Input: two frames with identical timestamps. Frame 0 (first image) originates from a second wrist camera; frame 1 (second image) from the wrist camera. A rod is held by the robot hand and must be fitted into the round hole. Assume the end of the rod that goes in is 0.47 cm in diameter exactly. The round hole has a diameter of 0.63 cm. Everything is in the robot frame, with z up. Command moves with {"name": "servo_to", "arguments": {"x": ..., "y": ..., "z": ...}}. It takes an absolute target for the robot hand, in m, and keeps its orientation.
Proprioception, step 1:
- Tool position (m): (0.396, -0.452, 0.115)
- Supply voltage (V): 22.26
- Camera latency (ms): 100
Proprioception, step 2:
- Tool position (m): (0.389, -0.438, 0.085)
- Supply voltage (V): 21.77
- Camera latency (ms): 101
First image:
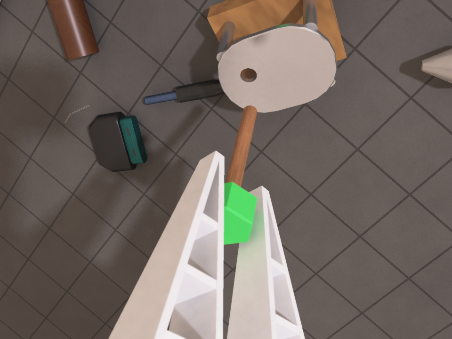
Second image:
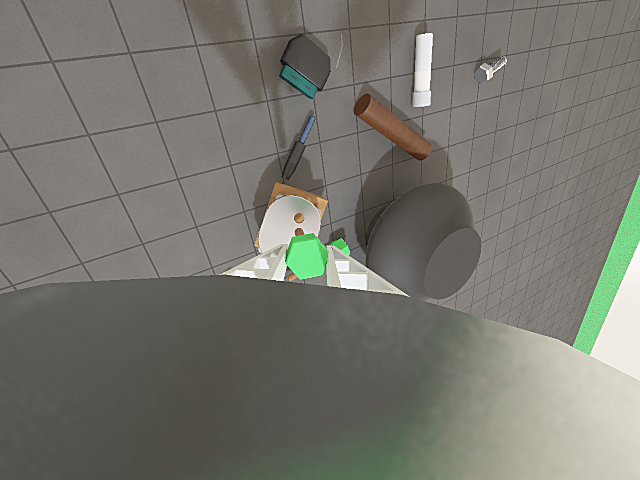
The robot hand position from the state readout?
(0.389, -0.438, 0.085)

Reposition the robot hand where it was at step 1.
{"name": "servo_to", "arguments": {"x": 0.396, "y": -0.452, "z": 0.115}}

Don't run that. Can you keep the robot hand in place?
{"name": "servo_to", "arguments": {"x": 0.389, "y": -0.438, "z": 0.085}}
